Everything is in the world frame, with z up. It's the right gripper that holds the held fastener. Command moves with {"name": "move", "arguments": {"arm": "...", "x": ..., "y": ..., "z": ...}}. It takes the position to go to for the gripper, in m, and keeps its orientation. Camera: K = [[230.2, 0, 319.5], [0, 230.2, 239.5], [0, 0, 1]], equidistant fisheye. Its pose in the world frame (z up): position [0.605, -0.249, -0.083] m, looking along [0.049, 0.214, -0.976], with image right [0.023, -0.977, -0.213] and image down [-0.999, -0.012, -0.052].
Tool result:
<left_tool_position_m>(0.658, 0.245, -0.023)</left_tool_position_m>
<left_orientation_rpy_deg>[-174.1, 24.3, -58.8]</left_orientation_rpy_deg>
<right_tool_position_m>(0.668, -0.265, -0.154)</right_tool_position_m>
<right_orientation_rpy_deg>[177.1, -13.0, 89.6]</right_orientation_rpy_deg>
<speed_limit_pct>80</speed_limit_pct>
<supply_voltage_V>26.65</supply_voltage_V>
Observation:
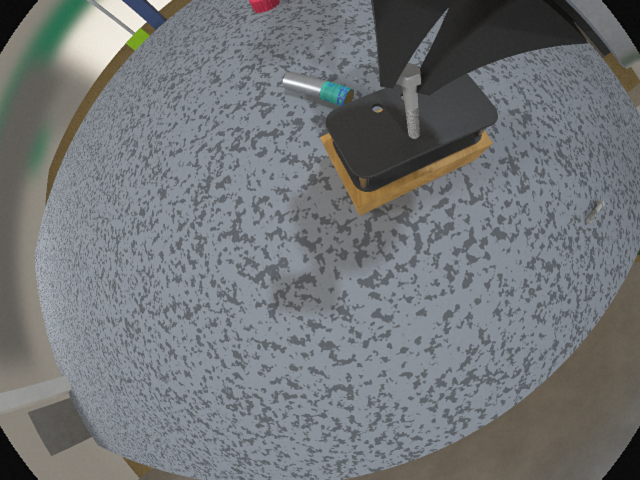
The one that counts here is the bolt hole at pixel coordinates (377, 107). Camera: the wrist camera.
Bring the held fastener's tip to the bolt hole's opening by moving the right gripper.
{"name": "move", "arguments": {"arm": "right", "x": 0.687, "y": -0.248, "z": -0.158}}
